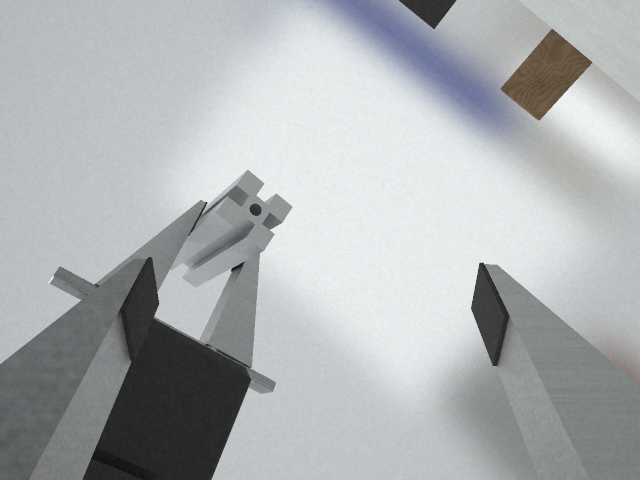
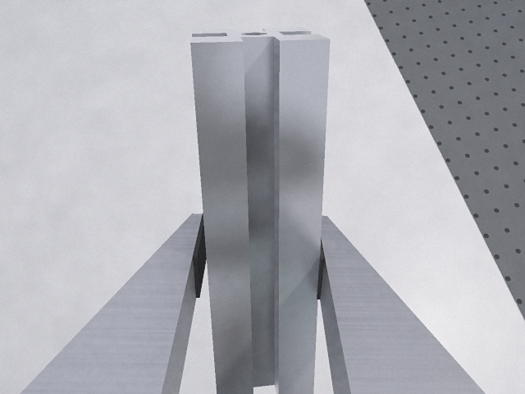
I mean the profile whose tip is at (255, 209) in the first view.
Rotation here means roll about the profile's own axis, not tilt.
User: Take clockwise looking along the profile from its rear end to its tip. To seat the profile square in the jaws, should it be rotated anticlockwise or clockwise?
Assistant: clockwise

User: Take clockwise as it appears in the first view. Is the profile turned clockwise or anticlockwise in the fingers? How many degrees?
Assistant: 7° clockwise
